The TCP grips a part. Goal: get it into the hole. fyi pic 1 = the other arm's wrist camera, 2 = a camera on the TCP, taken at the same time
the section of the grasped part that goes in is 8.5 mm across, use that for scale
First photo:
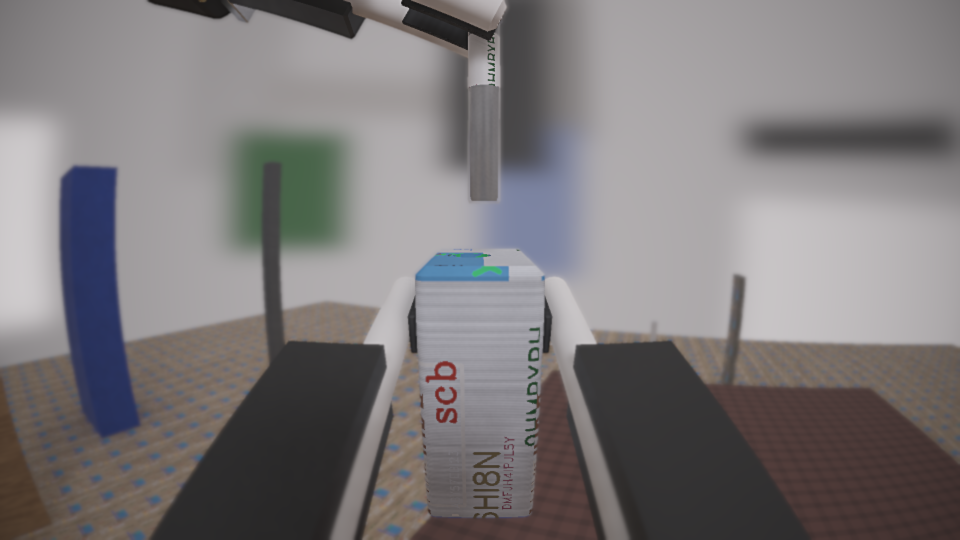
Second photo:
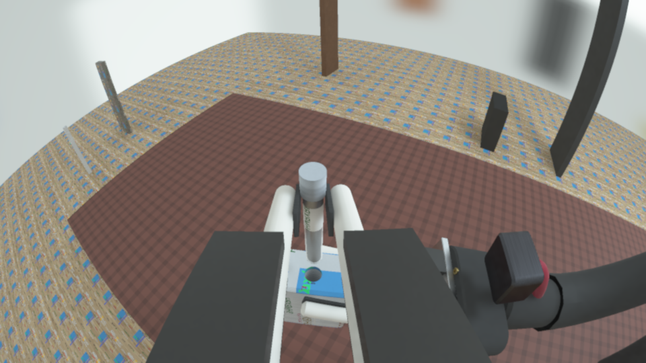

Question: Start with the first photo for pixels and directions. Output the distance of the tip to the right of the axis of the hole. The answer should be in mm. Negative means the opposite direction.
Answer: 3.2

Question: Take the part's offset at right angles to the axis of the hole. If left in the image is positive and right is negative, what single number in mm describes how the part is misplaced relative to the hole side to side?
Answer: -3.2 mm

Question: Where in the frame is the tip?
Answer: (484, 203)

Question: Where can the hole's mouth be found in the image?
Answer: (471, 255)

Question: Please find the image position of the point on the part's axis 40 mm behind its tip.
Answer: (484, 57)

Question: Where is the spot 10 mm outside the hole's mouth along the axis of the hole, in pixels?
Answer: (471, 217)

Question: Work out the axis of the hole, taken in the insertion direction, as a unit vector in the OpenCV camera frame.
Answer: [0.00, 0.99, 0.14]

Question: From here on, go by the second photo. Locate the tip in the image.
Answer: (314, 257)

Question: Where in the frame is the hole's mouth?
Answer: (313, 274)

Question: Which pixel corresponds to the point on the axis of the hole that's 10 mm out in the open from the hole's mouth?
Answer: (312, 265)

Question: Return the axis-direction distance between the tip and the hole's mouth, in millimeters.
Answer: 13.4 mm

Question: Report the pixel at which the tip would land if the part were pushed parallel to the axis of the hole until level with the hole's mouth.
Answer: (314, 269)

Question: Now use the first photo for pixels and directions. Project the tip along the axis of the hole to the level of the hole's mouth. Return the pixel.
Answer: (484, 255)

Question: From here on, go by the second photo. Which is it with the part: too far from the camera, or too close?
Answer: Too far from the camera, 3.1 mm.

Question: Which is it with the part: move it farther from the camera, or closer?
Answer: Move it closer to the camera, 3.1 mm.

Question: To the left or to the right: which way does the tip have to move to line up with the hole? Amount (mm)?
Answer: Left, 0.7 mm

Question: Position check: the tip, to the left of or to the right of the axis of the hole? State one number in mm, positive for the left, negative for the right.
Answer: -0.7
